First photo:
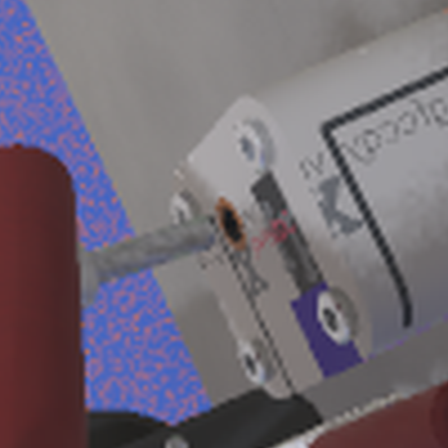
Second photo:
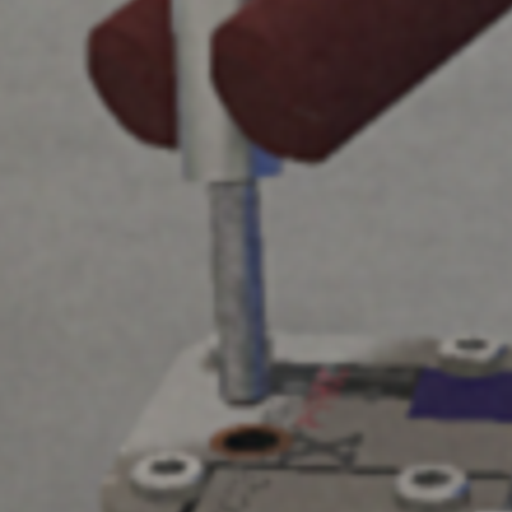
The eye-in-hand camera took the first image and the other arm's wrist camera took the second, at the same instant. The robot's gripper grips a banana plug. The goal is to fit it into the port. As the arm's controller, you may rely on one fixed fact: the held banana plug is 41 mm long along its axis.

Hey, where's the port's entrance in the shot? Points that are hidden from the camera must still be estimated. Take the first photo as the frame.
[231, 224]
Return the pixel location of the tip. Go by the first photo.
[208, 230]
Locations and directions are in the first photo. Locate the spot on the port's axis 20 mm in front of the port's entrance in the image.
[81, 290]
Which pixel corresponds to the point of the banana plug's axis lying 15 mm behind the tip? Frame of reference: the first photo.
[101, 266]
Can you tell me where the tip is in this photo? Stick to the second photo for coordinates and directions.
[245, 403]
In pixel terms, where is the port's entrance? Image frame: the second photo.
[251, 441]
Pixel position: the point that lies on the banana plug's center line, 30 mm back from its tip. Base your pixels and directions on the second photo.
[224, 19]
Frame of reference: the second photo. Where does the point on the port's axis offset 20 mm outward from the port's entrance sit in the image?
[238, 200]
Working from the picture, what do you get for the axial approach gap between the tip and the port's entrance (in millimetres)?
3.0 mm
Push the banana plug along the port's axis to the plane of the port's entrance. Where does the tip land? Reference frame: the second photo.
[247, 438]
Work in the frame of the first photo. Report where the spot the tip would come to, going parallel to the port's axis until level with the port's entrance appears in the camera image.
[230, 220]
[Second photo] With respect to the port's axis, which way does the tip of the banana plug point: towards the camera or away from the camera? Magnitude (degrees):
towards, 12°
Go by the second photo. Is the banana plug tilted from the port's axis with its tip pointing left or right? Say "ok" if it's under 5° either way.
ok
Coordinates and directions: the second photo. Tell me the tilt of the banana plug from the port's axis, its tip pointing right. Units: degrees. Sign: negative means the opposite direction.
0
